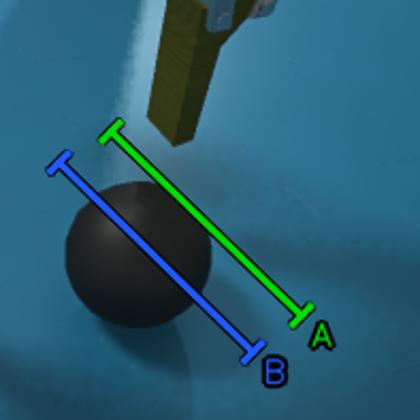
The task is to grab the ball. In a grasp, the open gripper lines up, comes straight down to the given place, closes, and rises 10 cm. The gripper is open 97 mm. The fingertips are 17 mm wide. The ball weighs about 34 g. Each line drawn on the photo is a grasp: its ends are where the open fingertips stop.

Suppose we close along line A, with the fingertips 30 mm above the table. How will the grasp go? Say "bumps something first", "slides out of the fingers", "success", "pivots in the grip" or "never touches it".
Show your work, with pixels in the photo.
Open fingertips: (111, 131) and (301, 315)
Way in: clear.
The fingers overlap it by 12 mm from their tips.
They meet a corner or a slope.
That's too steep for friction to hold.
Answer: slides out of the fingers
